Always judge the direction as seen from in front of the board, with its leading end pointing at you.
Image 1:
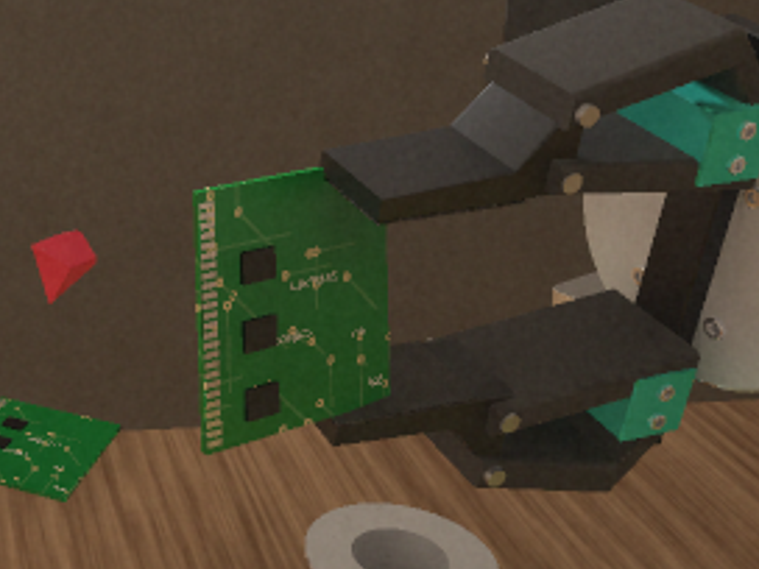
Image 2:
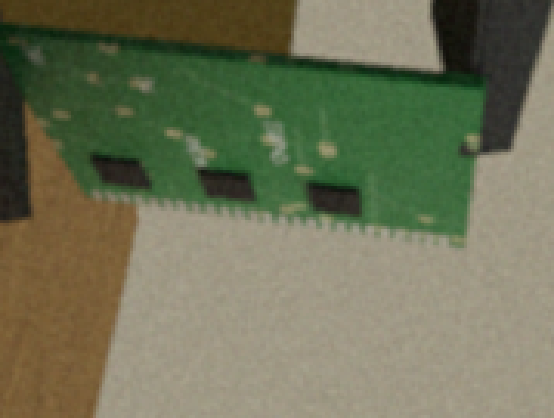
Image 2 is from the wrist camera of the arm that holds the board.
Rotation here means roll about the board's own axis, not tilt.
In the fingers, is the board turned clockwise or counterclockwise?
Counterclockwise
